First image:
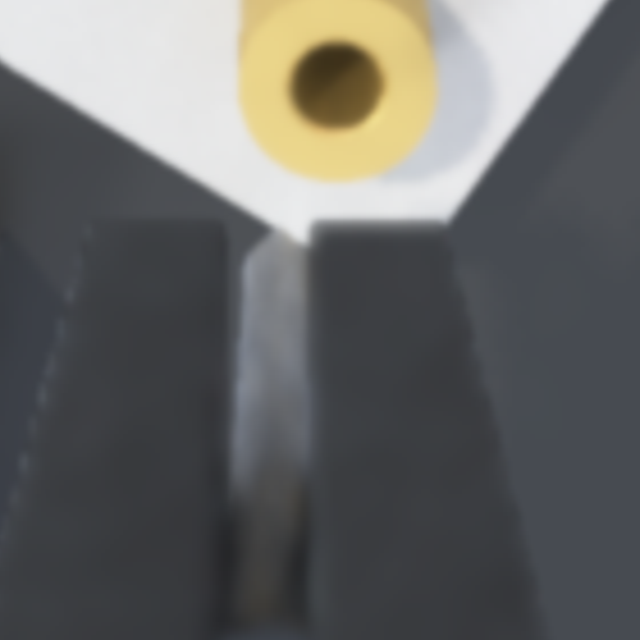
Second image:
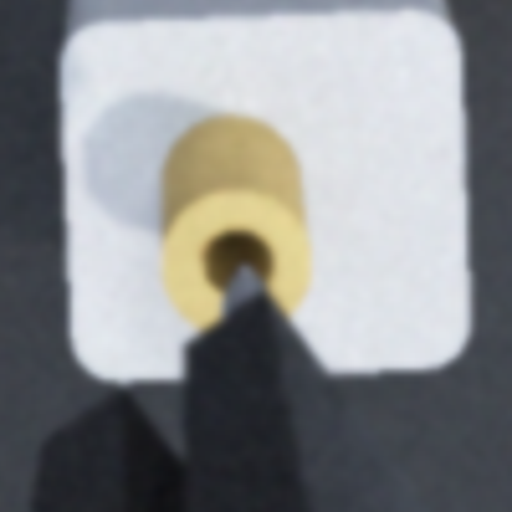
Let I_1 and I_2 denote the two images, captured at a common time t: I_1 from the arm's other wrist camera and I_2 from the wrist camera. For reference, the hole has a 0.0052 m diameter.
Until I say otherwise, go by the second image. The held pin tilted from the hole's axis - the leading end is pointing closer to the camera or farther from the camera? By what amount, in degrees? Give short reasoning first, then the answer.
If it were straight, the held pin would be seen about 26° from end-on
It's seen about 25° from end-on
Its tail end leans 26 - 25 = 1° closer to the camera, so its leading end points farther from the camera
Answer: farther, 1°
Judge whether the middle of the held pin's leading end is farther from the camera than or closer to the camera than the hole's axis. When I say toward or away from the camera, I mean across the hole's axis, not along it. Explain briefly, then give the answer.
The second image: leading end at [245, 268], hole at [236, 265]
The first image: leading end at [280, 231], hole at [337, 88]
Let g be the gap along the axis, d the offset away from the second image's camera, and s the offset to the right in the second image
s ≈ 0.6 mm
In the second image it looks 0.2 mm out along the axis: 0.44 g + 0.9 d = 0.2
In the first image it looks 7.4 mm out along the axis: 0.33 g - 0.78 d - 0.53 s = 7.4
Solving: g = 11.1 mm, d = -5.2 mm
Answer: closer
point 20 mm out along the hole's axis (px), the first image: [343, 219]
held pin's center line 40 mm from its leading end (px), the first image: [268, 599]
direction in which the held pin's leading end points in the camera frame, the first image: [-0.02, -0.48, 0.88]
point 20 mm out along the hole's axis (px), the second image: [246, 413]
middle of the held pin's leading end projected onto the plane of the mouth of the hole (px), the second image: [239, 196]
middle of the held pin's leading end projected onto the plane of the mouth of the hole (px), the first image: [280, 158]
